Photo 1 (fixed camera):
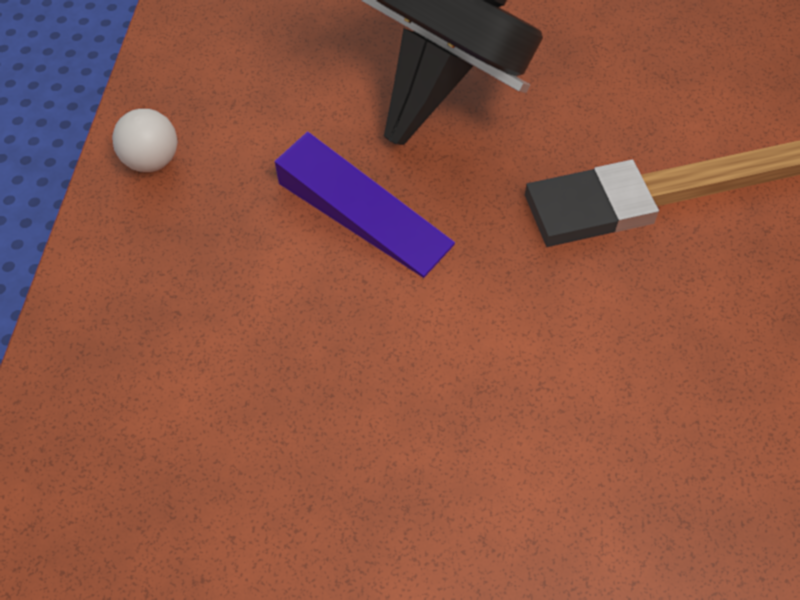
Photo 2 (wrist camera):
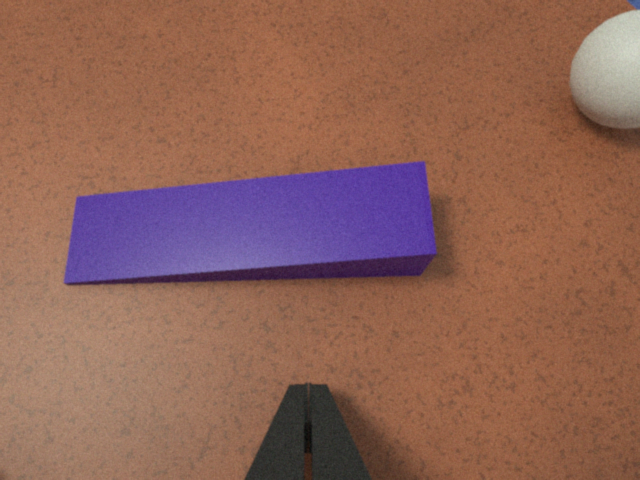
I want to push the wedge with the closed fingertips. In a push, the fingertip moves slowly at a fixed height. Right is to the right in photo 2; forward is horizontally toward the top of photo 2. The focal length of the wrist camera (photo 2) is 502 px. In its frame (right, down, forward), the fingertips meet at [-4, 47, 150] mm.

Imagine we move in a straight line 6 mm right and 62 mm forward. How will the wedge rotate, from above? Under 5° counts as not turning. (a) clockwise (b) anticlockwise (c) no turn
b

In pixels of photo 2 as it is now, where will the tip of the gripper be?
[326, 207]

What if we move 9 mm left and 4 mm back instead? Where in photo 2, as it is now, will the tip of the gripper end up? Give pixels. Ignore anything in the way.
[278, 410]
